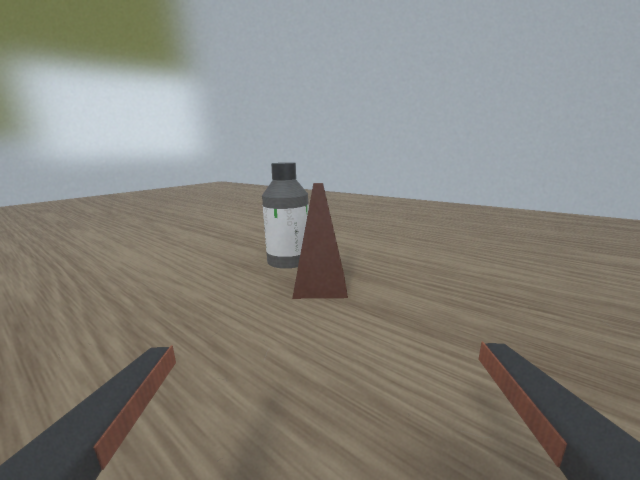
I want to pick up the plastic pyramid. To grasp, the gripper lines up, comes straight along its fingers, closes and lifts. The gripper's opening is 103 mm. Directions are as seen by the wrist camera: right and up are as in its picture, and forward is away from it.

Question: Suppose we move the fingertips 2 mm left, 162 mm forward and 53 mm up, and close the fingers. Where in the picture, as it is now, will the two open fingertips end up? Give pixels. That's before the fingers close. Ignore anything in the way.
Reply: (262, 224) and (378, 222)

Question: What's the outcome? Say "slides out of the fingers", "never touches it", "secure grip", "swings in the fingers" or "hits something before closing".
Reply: never touches it

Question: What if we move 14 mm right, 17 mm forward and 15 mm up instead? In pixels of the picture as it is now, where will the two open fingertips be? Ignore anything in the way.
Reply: (231, 299) and (493, 296)

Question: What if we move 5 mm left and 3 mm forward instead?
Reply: (164, 350) and (459, 346)

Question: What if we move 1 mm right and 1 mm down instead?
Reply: (178, 356) and (484, 353)

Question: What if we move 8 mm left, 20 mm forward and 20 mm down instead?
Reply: (178, 383) and (432, 380)

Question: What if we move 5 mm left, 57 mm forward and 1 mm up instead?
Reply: (218, 310) and (412, 308)

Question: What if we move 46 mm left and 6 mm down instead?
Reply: (40, 370) and (343, 367)
